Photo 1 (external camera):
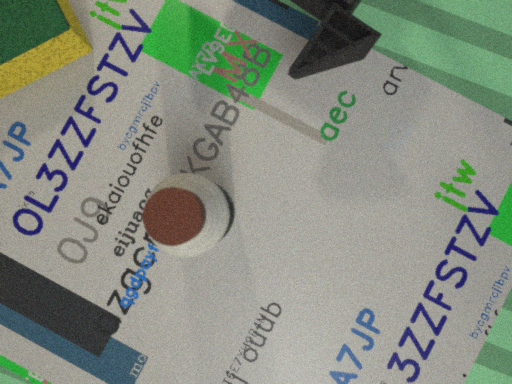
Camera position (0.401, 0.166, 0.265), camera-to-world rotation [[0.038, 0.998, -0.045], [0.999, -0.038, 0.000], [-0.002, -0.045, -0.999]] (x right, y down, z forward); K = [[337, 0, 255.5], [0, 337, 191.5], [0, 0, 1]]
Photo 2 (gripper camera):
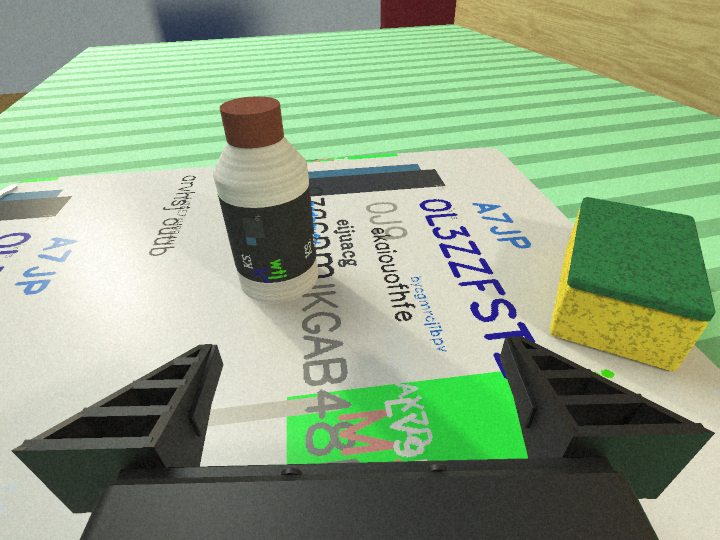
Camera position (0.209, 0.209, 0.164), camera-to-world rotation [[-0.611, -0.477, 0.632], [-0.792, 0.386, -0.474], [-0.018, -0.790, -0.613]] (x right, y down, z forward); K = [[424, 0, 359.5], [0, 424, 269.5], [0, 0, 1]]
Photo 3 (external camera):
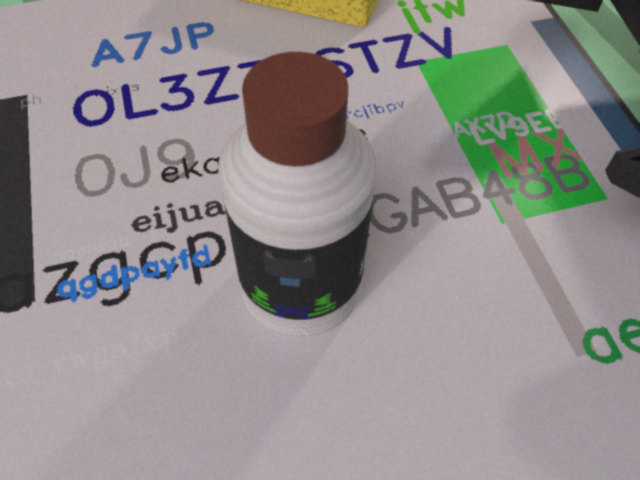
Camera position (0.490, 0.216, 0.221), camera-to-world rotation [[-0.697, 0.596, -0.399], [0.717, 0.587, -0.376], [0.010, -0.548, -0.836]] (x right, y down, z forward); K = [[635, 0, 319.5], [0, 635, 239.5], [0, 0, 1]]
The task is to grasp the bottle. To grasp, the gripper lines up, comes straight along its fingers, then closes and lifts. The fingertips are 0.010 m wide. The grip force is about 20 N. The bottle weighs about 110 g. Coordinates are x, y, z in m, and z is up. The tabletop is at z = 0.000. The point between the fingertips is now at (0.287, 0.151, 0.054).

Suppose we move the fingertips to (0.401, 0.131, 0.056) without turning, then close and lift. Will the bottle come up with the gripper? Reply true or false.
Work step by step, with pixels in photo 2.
Open fingertips: (168, 203) and (350, 198)
Their height above the table: 0.056 m
Way in: clear.
The fingers overlap it by 0.018 m from their tips.
Width at the pads: 0.045 m
Once gripped, the pads press on it about 15° from head-on.
Weight: about 110 g
Center of mass: (268, 214)
The pads can hold that.
Answer: true

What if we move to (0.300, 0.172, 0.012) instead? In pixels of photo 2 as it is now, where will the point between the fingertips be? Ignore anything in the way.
(300, 427)

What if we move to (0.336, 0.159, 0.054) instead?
(272, 287)

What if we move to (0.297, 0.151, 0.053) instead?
(343, 333)

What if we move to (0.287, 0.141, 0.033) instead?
(383, 374)

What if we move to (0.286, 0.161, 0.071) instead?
(335, 330)

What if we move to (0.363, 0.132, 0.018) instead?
(302, 292)

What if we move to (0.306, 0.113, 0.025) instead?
(402, 328)
